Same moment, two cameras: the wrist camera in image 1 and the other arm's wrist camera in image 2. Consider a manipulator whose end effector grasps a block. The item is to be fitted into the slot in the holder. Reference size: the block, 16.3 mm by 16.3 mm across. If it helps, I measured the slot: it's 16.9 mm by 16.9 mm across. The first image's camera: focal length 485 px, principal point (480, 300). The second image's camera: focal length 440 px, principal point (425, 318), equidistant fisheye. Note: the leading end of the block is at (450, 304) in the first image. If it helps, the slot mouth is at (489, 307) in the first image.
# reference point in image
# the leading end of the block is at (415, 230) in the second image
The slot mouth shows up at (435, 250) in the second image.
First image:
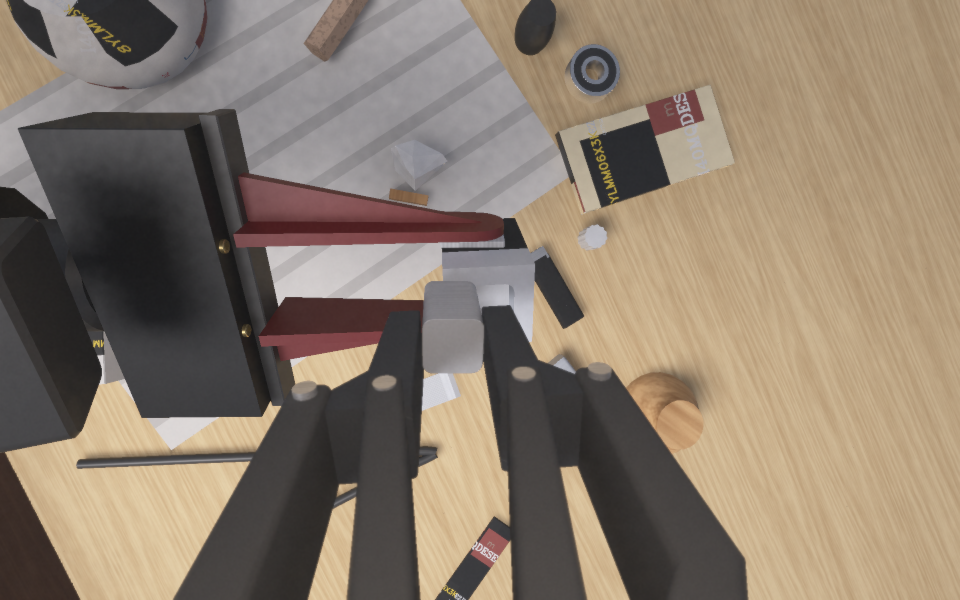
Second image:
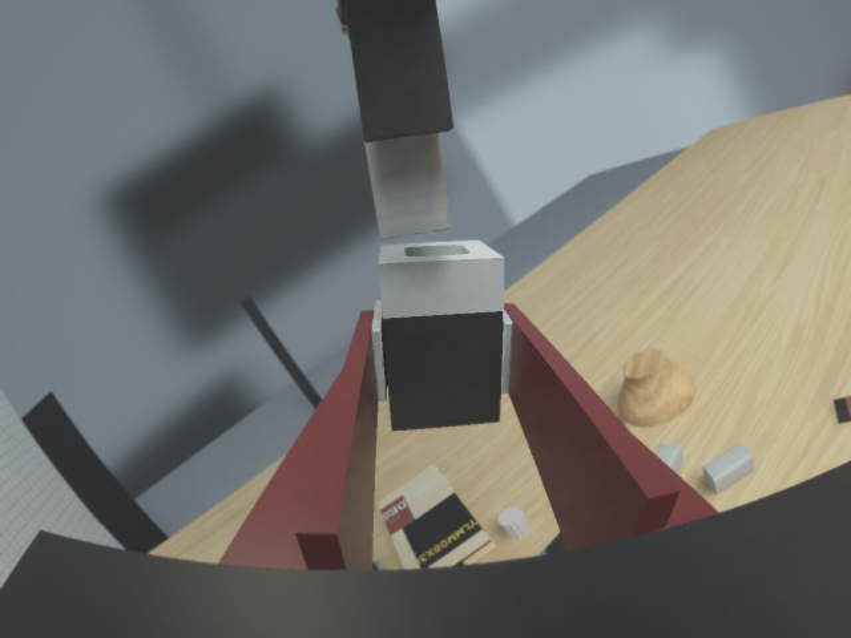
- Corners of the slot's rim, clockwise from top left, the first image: (463, 286), (514, 283), (513, 326), (465, 329)
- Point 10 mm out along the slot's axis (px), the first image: (492, 322)
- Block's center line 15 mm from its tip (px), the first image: (451, 324)
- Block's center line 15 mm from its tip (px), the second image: (406, 168)
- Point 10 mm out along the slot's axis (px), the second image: (434, 213)
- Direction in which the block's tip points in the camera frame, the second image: [0.14, 0.94, 0.31]
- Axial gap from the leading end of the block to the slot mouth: 7 mm
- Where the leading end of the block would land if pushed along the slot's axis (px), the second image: (417, 260)
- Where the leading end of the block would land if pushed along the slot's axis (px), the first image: (449, 293)
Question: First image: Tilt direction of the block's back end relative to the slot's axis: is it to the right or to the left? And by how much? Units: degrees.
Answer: 0.9° right
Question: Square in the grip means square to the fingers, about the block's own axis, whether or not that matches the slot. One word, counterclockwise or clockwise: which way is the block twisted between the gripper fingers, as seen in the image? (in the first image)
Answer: clockwise
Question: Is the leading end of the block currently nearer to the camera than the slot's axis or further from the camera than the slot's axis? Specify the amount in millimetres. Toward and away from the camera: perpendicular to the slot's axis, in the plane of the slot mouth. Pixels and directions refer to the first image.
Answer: 7 mm nearer
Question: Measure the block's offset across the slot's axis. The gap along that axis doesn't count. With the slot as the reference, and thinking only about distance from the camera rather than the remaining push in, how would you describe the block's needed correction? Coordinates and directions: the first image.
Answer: Further from the camera
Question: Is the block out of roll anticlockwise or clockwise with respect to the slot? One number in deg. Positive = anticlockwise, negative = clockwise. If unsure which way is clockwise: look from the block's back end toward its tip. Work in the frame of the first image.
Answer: -3.9
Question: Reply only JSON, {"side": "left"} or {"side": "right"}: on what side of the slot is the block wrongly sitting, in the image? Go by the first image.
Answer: {"side": "left"}
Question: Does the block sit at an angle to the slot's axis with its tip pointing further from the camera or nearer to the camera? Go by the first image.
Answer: Further
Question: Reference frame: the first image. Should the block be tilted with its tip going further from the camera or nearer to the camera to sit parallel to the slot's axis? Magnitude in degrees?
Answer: 6.1° nearer
